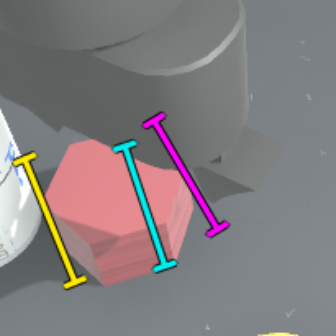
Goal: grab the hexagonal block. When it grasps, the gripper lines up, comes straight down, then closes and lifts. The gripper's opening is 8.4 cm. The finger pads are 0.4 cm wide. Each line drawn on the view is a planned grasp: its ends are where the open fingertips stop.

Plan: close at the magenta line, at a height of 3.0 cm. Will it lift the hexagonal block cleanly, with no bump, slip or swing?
No.
